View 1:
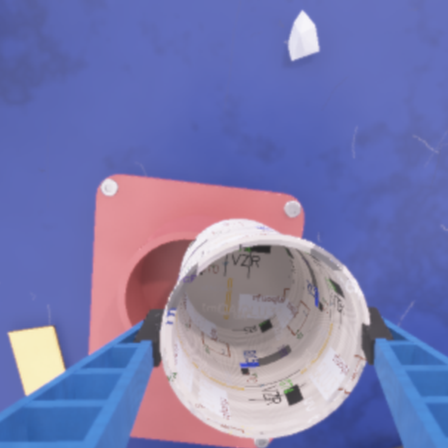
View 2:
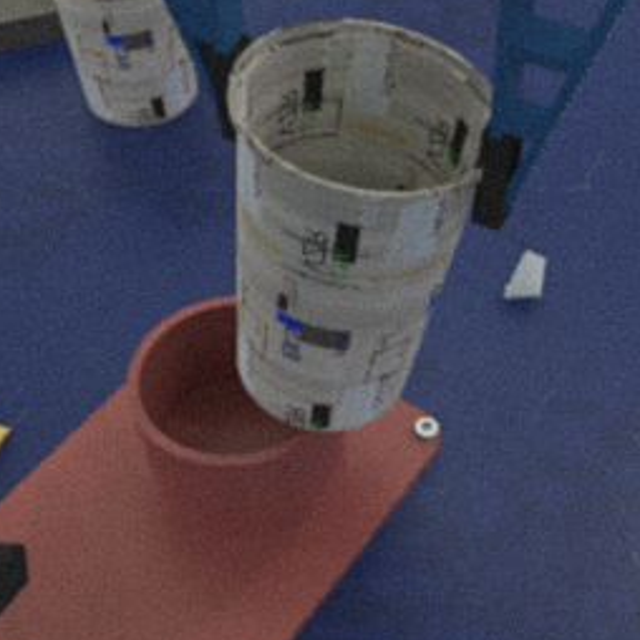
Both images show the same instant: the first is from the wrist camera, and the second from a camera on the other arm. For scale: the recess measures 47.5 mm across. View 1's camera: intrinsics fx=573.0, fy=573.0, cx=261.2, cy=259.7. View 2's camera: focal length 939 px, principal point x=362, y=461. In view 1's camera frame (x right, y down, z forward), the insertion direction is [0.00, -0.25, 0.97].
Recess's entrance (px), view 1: x=189, y=302
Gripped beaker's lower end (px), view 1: x=238, y=275
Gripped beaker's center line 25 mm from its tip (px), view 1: x=245, y=292
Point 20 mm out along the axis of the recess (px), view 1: x=182, y=321
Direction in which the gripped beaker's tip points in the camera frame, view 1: [-0.14, -0.18, 0.97]
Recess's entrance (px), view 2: x=236, y=375
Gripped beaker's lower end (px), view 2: x=322, y=362
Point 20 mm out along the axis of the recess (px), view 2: x=226, y=319
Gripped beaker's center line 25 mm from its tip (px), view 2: x=335, y=289
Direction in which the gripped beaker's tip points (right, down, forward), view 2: [-0.15, 0.55, 0.82]
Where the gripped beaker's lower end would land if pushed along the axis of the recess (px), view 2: x=323, y=370
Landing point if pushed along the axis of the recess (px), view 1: x=238, y=273
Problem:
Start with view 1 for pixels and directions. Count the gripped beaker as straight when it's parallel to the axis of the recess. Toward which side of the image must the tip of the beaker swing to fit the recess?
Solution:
Right
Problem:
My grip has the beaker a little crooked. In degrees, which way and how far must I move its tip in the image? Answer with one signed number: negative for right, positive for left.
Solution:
-6°
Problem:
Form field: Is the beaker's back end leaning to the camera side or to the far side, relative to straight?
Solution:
The back end leans 6° to the camera side.
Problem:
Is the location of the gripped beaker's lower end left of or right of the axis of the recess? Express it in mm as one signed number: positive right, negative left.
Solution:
14.6
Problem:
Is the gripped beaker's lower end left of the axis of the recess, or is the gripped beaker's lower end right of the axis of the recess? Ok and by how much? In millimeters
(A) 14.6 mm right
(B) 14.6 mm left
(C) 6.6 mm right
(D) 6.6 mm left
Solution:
A
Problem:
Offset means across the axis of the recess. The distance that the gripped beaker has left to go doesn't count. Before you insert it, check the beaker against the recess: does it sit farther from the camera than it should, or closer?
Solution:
Closer
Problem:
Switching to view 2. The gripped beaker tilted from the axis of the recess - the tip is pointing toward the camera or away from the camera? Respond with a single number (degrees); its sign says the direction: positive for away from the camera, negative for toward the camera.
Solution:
1
